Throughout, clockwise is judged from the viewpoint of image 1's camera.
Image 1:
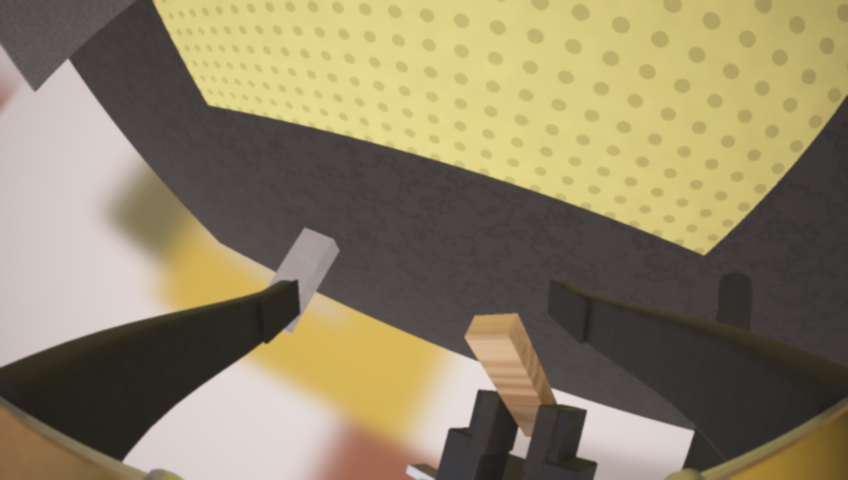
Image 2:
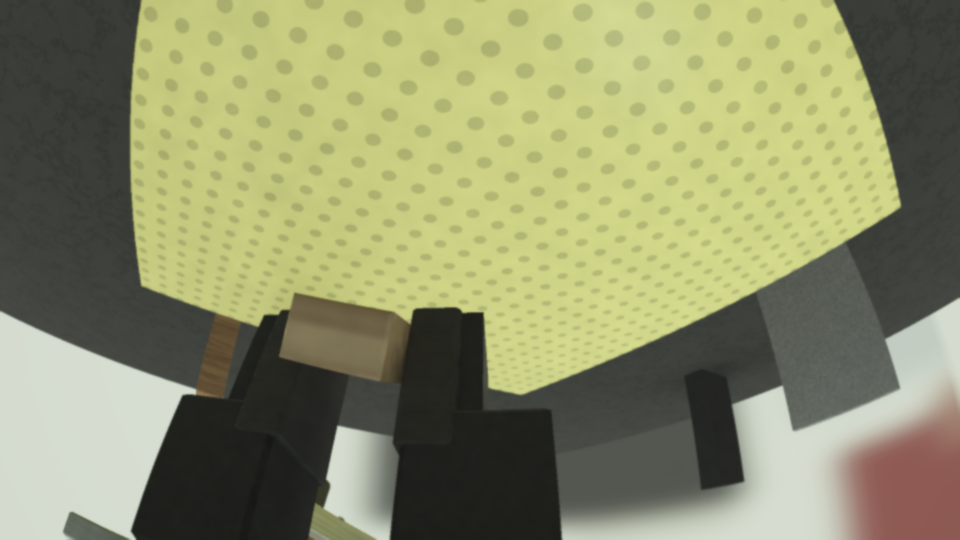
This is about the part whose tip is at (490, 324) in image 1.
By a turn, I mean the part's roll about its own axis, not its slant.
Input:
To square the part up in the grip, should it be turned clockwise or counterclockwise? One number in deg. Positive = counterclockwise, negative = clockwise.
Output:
-11
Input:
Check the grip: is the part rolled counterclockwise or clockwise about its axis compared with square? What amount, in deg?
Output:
11° counterclockwise
